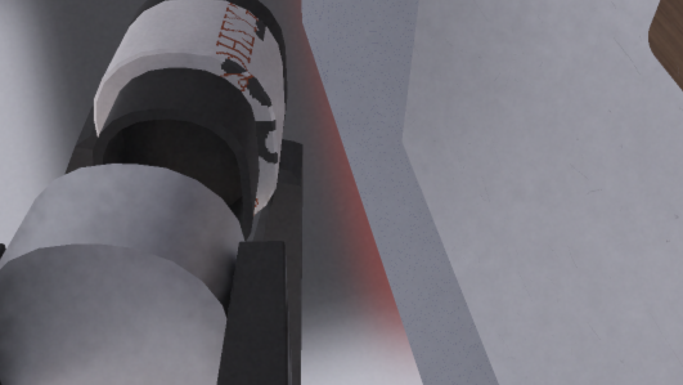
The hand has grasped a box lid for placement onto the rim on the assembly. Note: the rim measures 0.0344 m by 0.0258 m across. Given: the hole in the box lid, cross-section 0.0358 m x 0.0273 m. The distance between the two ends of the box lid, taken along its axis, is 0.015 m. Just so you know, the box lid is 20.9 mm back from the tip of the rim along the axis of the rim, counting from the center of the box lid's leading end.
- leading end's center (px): [143, 272]
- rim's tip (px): [174, 192]
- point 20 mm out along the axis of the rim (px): [149, 281]
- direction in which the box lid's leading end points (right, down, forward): [0.01, -0.49, 0.87]
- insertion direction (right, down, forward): [-0.01, -0.51, 0.86]
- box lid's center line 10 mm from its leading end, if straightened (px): [126, 328]
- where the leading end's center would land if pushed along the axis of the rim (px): [170, 179]
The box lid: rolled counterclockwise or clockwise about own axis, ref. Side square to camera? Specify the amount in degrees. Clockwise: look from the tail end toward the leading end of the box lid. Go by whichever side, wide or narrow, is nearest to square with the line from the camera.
21° counterclockwise
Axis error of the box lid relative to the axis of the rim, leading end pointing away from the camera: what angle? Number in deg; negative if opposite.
+1
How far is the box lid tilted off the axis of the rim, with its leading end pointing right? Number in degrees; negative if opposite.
+1
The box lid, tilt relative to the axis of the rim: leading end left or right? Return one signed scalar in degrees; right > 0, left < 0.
+1
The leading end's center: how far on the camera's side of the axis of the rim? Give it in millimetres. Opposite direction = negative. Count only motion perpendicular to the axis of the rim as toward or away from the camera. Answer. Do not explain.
+2.6
